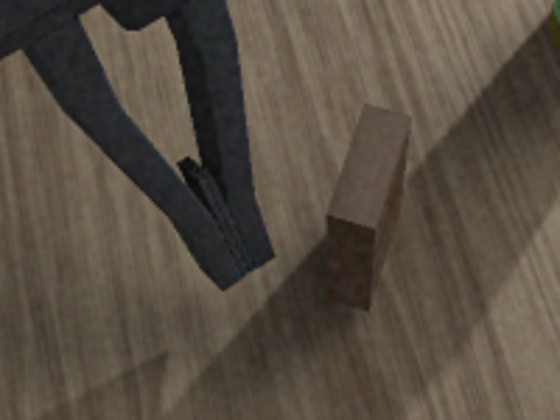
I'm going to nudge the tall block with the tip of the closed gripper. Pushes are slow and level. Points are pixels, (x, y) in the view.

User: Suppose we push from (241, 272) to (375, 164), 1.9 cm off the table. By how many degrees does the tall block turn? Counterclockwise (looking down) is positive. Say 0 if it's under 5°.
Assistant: -21

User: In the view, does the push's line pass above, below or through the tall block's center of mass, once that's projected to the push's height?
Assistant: Above it

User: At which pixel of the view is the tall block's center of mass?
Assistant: (366, 211)

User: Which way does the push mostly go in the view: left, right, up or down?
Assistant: right
